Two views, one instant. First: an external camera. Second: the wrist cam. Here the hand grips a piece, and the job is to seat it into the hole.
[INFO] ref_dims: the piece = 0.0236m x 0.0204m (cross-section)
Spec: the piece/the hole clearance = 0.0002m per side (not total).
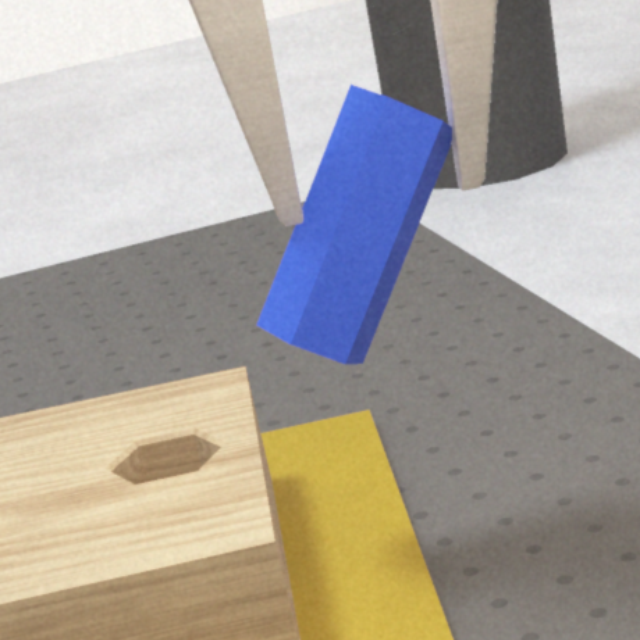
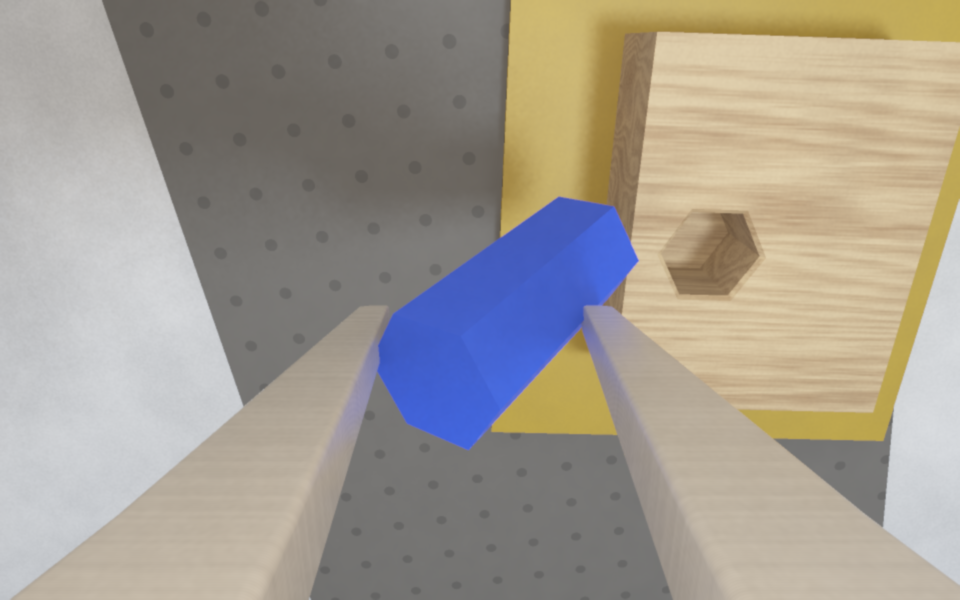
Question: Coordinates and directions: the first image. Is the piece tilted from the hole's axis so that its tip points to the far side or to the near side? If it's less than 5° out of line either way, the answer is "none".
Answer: Near side

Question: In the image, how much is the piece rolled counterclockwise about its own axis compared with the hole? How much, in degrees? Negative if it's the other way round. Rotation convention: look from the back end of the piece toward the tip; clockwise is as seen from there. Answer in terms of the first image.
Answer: 2

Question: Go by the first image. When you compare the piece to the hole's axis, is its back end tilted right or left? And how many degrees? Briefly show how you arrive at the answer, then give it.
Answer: Tip at x=310, y=344
50 mm back along its center line: x=401, y=115
If it were straight, that would be at x=260, y=104
The difference has a component of 140.3 px right
At about 5.08 px/mm, that's 140.3 / 5.08 = 27.6 mm
Its back end leans asin(27.6 / 50) = 34° that way, so its tip points left
Answer: 34° right

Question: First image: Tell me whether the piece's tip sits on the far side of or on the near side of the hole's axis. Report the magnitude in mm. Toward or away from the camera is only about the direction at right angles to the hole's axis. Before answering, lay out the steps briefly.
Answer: The first image: tip at x=310, y=344, hole at x=165, y=455
The second image: tip at x=583, y=248, hole at x=711, y=256
Let g be the gap along the axis, d the offset away from the first image's camera, and s the offset to the right in the first image
s ≈ 34.5 mm
In the first image it looks 14.6 mm out along the axis: 0.92 g + 0.4 d - 0.02 s = 14.6
In the second image it looks 15.7 mm across the axis (down is positive): 0.76 d + 0.64 s = 15.7
Solving: g = 20.3 mm, d = -8.4 mm
Answer: 8.4 mm to the near side
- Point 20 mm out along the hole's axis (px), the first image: x=143, y=370
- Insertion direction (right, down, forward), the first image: [0.14, 0.90, 0.42]
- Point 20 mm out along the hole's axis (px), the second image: x=744, y=285
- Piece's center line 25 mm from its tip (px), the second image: x=522, y=302
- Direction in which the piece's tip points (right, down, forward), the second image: [0.55, -0.44, 0.71]
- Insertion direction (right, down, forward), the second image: [-0.01, -0.37, 0.93]
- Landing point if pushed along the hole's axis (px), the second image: x=569, y=221
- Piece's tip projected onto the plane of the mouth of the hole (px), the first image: x=329, y=434
